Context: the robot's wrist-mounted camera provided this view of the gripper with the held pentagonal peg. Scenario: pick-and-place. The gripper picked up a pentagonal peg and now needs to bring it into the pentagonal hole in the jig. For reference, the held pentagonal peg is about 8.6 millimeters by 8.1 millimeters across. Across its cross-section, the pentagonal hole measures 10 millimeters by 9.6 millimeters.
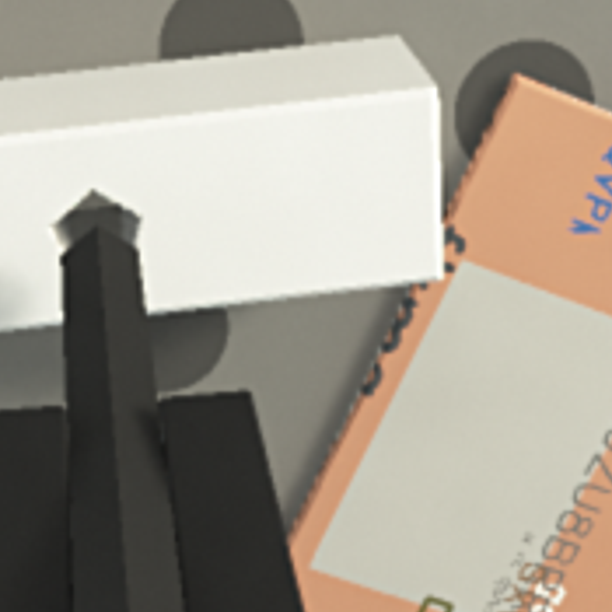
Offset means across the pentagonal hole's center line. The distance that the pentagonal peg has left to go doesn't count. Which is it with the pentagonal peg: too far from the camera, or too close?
Too far from the camera, 1 mm.
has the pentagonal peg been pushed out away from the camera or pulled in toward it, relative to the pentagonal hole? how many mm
pushed out away from the camera, 1 mm
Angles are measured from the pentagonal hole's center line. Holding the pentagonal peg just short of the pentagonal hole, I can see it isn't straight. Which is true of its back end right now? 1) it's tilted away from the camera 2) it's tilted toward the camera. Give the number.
1
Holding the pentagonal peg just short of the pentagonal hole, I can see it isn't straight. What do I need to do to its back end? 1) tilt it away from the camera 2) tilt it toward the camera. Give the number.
2
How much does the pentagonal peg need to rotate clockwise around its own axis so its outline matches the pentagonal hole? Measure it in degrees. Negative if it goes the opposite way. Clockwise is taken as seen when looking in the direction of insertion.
-1.8
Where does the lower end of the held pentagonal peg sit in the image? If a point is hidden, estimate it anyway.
[100, 263]
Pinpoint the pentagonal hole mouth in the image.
[97, 236]
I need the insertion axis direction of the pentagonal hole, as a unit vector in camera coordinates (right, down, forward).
[-0.07, -0.46, 0.89]
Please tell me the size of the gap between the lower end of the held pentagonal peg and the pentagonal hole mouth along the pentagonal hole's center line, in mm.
7
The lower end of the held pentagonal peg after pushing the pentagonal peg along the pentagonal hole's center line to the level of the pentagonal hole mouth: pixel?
[97, 243]
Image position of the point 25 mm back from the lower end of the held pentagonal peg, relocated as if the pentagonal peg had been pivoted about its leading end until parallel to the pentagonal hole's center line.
[111, 351]
